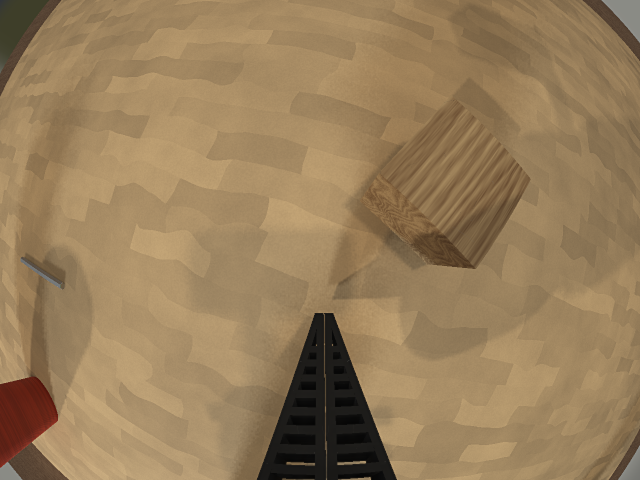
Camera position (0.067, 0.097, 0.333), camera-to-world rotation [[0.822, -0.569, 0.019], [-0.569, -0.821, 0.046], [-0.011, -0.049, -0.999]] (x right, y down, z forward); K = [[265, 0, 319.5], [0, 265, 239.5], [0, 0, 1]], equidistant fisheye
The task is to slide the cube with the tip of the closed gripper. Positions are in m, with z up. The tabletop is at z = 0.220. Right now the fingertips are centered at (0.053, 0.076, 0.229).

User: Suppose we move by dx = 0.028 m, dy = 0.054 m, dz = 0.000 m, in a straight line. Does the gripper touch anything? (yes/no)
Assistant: no

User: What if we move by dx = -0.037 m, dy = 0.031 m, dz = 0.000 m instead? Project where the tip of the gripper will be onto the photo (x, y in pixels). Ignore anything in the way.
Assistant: (211, 301)

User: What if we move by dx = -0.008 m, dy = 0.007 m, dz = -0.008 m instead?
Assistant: (299, 308)

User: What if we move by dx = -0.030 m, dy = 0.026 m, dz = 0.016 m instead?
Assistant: (213, 311)

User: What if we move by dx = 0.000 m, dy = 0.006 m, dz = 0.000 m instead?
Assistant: (315, 305)

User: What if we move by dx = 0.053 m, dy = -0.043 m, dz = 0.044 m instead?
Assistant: (540, 345)

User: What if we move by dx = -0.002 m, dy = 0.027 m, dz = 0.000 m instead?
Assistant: (279, 264)
